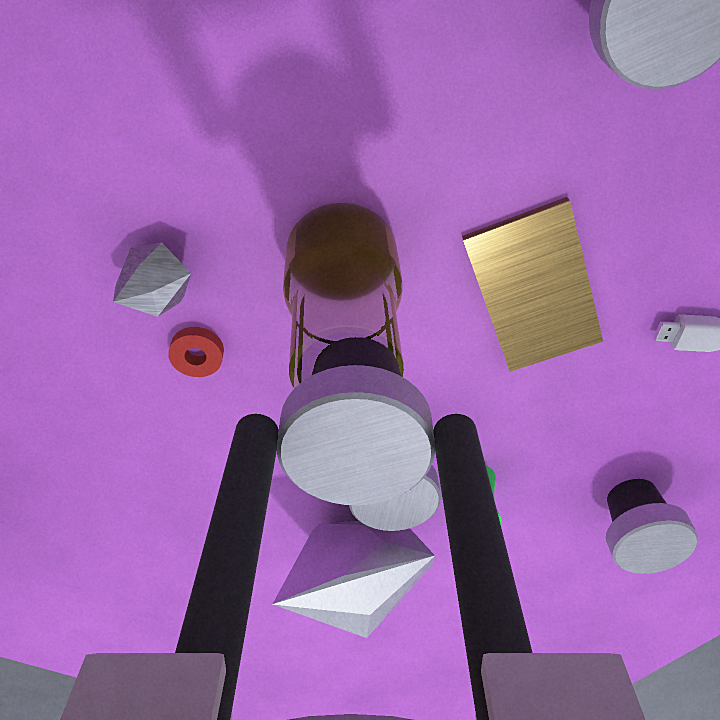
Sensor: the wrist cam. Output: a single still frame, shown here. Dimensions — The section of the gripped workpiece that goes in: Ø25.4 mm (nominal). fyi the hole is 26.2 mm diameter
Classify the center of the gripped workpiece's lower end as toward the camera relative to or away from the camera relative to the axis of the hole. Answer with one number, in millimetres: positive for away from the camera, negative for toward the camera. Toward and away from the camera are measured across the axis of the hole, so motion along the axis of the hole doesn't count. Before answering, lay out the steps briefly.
Leading end at (356,371), hole at (346,372)
Gap along the axis ≈ 4.0 mm
Pushed straight in, it lands at (355,362)
Its miss has a component of 9.9 px toward the camera
Scale that way ≈ 2.96 px/mm
Offset = 9.9 / 2.96 = 3.3 mm
Answer: -3.3
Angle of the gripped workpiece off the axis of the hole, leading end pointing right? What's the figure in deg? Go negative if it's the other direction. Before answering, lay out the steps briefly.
Leading end at (356,371)
20 mm back along its center line: (356,425)
If it were straight, that would be at (359,425)
The difference has a component of 3.5 px left
At about 4.25 px/mm, that's 3.5 / 4.25 = 0.8 mm
Its rear end leans asin(0.8 / 20) = 2° that way, so its leading end points right
Answer: 2
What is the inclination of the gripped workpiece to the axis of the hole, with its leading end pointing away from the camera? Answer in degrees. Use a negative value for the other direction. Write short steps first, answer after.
Leading end at (356,371)
20 mm back along its center line: (356,425)
If it were straight, that would be at (359,425)
The difference has a component of 0.3 px toward the camera
At about 3.1 px/mm, that's 0.3 / 3.1 = 0.1 mm
Its rear end leans asin(0.1 / 20) = 0° that way
Answer: 0
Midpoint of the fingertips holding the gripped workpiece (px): (356,431)
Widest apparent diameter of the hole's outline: 98 px
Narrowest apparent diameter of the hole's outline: 76 px
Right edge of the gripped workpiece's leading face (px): (399,370)
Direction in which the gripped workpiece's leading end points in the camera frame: [0.00, -0.61, 0.79]
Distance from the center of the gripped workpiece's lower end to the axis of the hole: 4.3 mm
